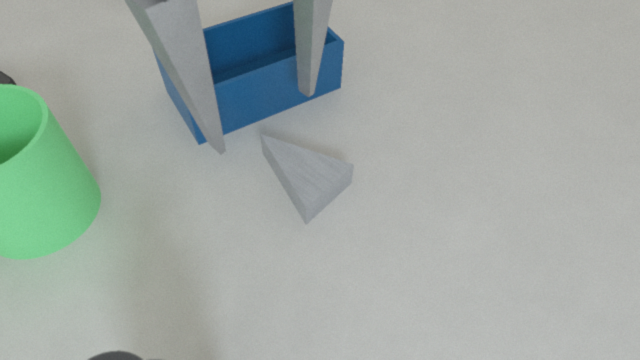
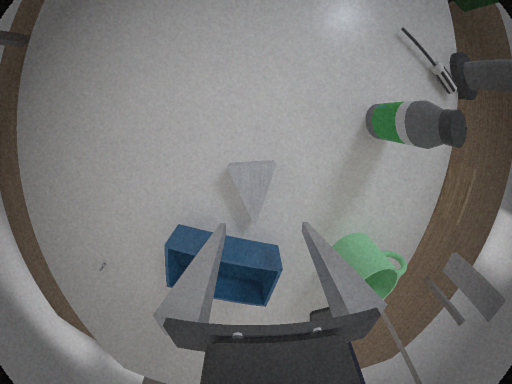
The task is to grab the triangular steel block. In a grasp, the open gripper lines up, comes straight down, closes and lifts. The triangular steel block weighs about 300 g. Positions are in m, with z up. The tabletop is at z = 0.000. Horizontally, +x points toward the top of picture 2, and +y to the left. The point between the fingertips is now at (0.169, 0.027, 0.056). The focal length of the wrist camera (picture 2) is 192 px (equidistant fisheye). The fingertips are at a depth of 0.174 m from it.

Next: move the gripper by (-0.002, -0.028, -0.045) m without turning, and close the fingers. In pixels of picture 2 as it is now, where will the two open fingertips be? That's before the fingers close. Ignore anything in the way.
(255, 209) and (316, 208)

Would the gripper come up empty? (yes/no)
yes

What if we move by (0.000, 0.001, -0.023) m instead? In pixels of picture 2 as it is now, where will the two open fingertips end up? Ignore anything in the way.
(227, 216) and (296, 215)

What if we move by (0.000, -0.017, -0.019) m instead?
(244, 218) and (313, 217)

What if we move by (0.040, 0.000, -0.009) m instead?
(224, 183) and (303, 183)

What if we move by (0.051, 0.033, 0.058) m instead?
(153, 197) and (275, 197)

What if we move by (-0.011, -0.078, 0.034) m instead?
(317, 257) and (384, 248)

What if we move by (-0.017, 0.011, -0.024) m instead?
(220, 229) and (285, 228)

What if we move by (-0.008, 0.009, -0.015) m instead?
(219, 226) and (289, 226)

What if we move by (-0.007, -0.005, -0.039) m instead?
(235, 215) and (297, 214)
